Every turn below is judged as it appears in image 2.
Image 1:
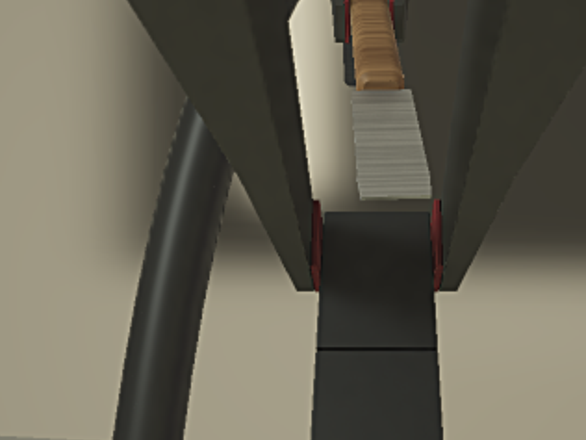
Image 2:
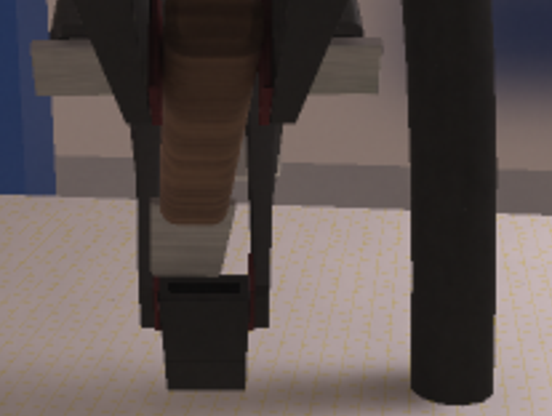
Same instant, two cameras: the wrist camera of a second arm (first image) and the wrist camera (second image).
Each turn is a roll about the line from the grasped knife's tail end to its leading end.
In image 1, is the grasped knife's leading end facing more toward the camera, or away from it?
Toward
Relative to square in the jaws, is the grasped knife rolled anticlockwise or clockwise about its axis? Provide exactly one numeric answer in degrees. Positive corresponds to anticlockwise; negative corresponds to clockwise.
0.0
